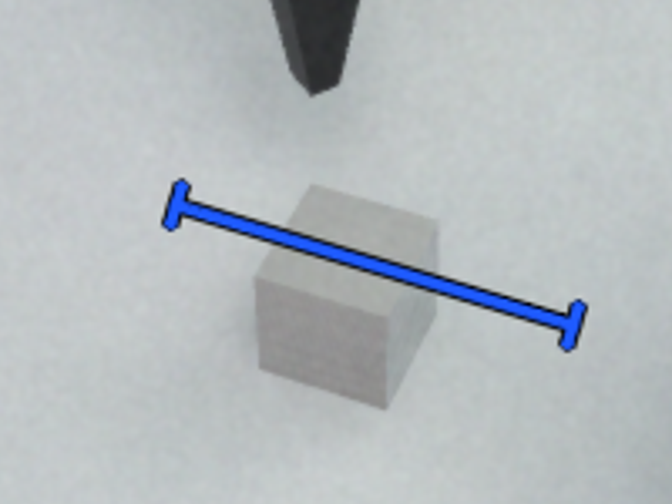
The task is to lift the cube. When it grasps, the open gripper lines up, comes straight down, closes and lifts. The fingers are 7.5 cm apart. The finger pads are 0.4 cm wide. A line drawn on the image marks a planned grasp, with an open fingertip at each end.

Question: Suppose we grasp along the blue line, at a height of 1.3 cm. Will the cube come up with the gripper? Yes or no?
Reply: Yes
